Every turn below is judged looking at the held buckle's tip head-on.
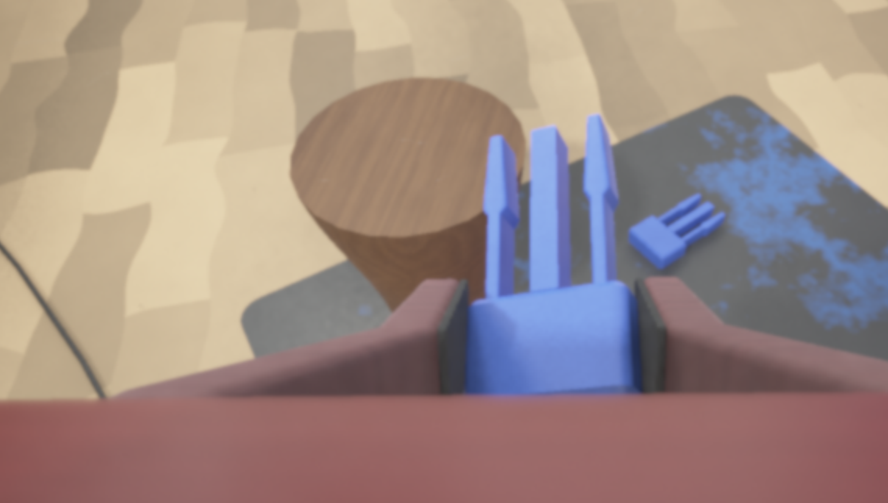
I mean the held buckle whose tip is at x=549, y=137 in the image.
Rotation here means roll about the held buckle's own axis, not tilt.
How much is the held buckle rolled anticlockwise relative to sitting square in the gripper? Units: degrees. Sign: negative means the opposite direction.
-19
